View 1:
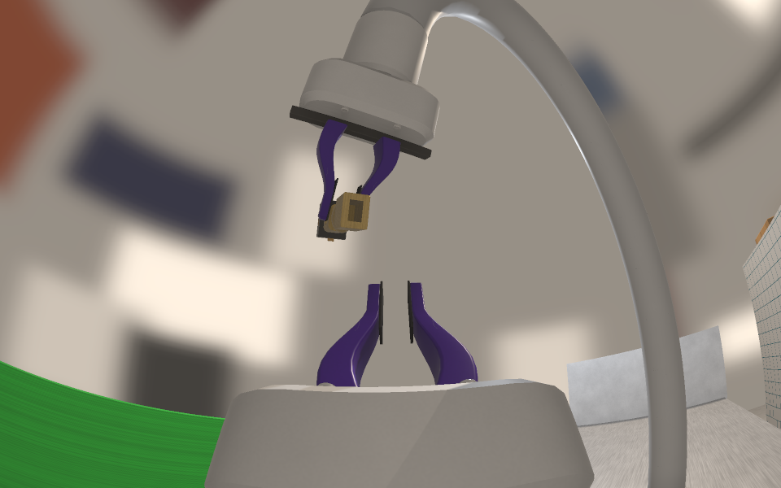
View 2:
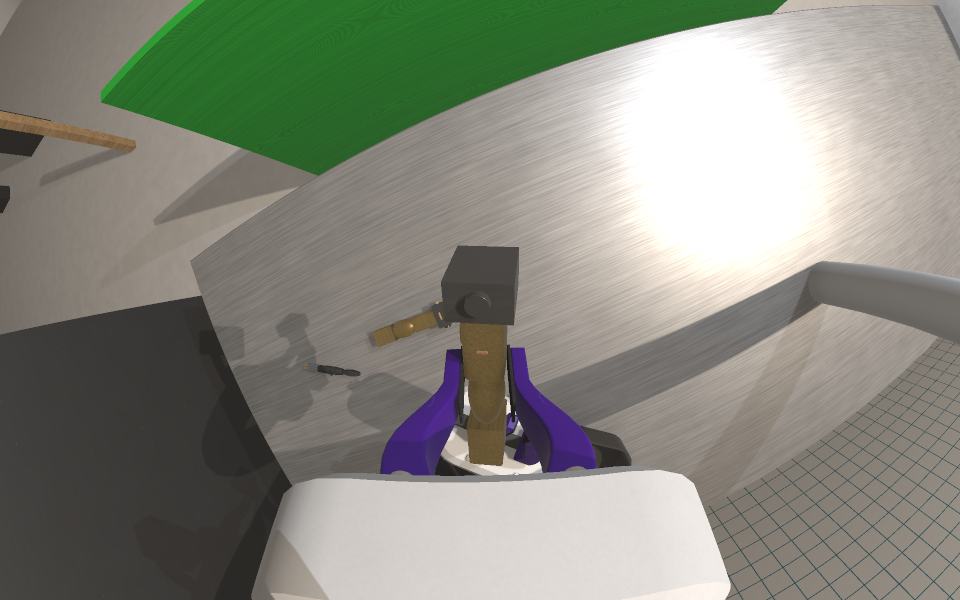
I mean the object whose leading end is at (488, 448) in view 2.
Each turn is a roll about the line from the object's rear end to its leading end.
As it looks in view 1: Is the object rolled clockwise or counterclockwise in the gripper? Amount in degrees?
8° counterclockwise
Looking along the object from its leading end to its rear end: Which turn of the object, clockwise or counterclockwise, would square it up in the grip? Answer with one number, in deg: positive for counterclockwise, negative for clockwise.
-8
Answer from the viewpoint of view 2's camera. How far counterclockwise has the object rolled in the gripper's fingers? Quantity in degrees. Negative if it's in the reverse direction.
-8
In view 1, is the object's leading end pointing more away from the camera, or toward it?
toward
